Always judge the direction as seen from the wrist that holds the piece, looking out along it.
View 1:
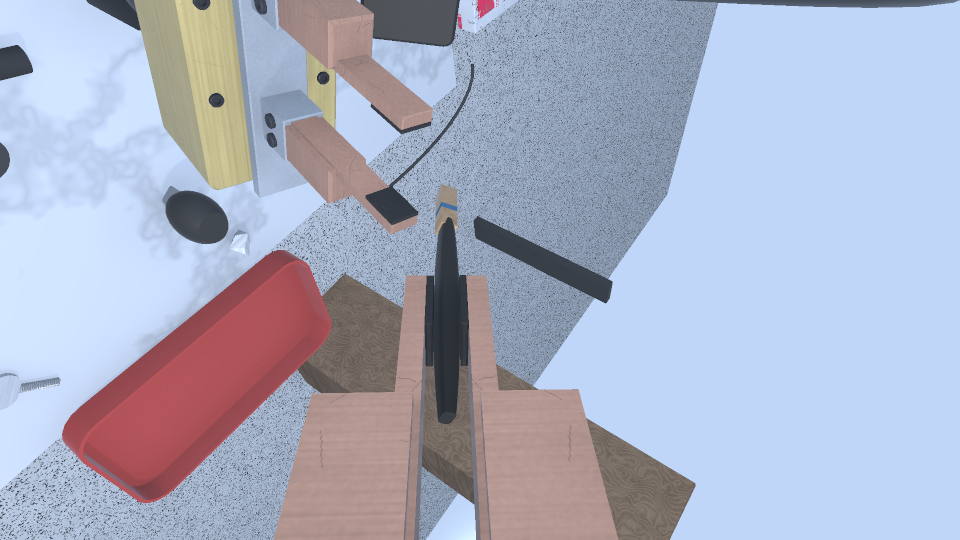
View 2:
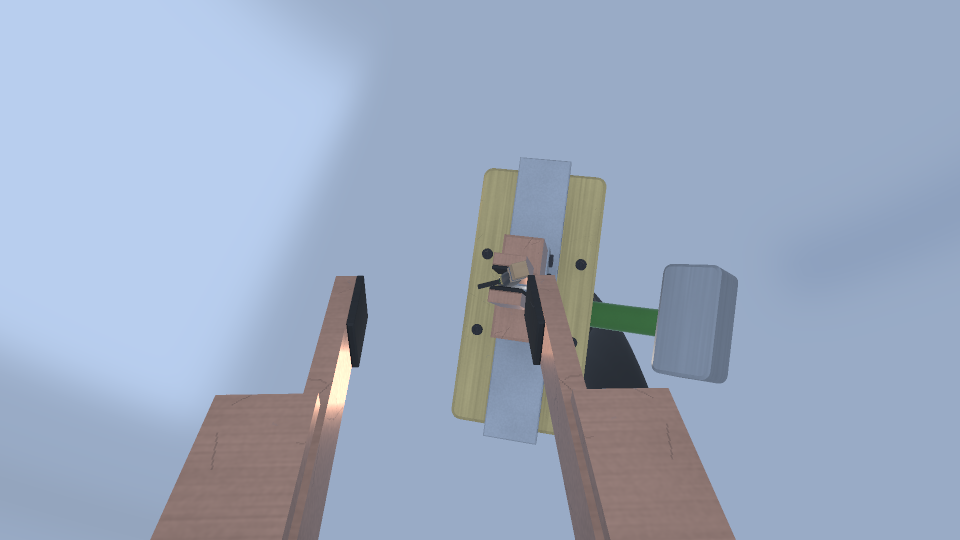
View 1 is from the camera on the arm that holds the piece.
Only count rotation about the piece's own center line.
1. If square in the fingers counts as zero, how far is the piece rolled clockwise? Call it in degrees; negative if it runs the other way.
22
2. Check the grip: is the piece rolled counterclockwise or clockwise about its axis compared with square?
Clockwise
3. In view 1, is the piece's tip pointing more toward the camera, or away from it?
Away
